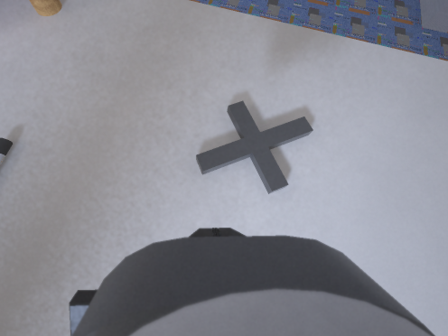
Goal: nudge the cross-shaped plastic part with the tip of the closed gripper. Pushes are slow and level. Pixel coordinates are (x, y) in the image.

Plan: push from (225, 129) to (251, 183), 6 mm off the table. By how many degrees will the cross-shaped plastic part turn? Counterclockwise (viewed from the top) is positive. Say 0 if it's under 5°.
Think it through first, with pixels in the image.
In the image, it goes mostly down.
The center of mass is at (255, 144).
The push's line passes left of the center of mass.
Pushing down, left of the center of mass, turns it counterclockwise.
Answer: 43
